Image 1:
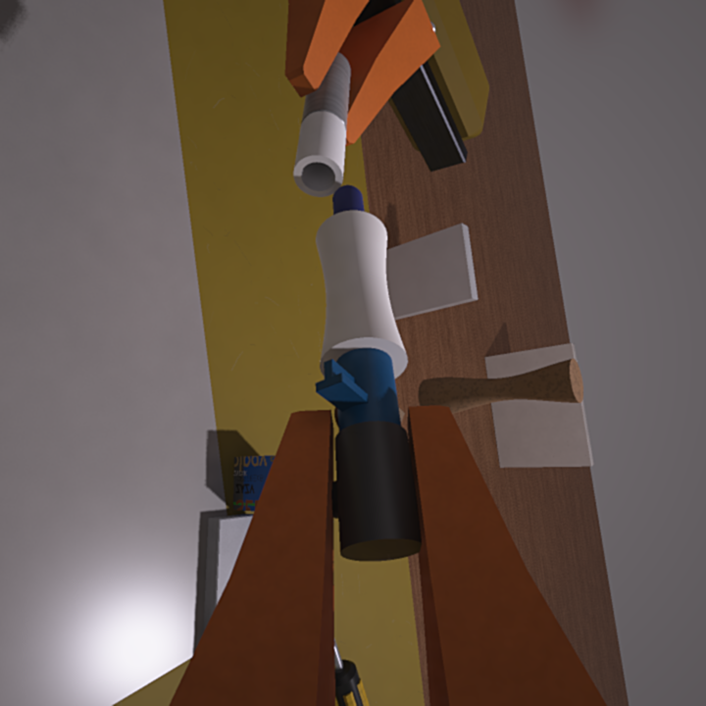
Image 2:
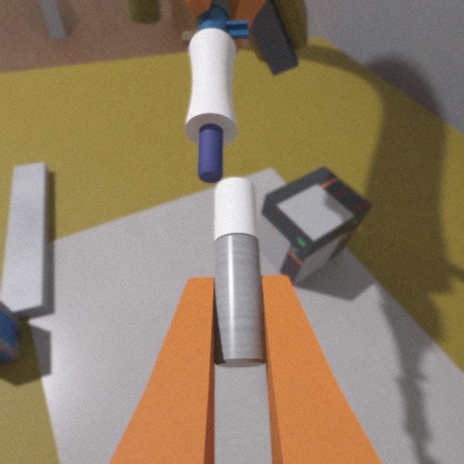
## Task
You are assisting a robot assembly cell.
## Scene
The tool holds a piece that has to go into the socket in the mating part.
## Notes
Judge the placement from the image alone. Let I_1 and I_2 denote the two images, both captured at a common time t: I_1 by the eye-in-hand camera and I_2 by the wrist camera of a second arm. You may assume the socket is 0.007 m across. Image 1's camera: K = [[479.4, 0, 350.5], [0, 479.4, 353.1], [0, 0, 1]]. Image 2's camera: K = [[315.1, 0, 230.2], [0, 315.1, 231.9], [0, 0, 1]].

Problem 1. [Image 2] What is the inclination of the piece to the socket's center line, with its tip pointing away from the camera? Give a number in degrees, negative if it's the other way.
7

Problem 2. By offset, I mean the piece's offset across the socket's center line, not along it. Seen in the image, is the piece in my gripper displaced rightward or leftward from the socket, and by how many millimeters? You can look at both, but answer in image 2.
Leftward, 6 mm

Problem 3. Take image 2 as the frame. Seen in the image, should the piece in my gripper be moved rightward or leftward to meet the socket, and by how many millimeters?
Rightward, 6 mm

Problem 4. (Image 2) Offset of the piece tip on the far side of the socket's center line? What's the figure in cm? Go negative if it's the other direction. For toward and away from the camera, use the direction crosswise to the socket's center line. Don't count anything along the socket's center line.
-0.3

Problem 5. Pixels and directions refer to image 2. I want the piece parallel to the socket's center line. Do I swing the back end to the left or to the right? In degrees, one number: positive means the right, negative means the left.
0

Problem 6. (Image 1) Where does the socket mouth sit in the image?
[318, 177]

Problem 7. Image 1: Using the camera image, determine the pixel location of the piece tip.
[347, 196]

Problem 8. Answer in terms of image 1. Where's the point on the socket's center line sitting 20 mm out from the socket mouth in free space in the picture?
[310, 249]

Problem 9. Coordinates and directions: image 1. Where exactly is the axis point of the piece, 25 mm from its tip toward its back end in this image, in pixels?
[355, 282]

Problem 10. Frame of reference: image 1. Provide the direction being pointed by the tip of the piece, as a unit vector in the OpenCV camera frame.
[-0.06, -0.80, 0.59]

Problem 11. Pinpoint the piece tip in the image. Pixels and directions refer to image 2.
[210, 177]

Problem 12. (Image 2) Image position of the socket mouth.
[235, 190]

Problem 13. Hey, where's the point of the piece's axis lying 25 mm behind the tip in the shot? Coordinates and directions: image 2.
[211, 97]

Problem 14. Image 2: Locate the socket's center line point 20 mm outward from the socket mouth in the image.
[233, 132]

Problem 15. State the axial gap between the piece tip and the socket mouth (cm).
0.1 cm

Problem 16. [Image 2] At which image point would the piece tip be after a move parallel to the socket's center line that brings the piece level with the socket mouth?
[210, 182]

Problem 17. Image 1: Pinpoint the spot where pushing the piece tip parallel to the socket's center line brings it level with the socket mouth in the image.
[347, 191]

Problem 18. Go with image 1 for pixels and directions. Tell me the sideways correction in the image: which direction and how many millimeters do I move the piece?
Left, 6 mm
